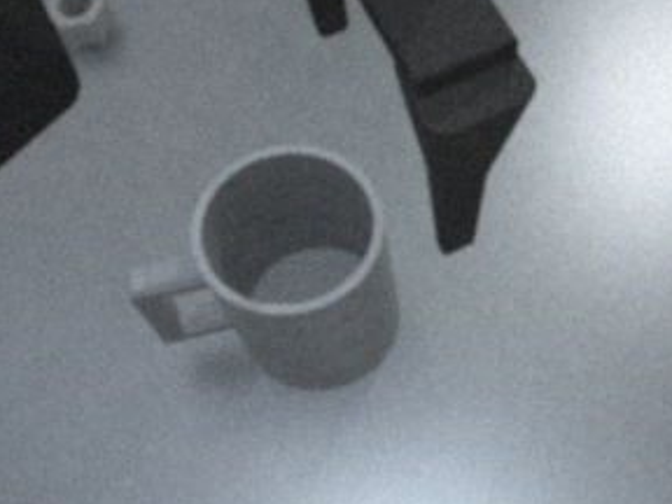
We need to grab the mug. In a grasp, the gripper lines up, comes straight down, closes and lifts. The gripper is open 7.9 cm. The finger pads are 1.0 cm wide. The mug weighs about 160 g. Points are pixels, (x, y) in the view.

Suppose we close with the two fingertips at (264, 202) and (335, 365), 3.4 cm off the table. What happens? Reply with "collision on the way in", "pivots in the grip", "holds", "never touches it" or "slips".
holds
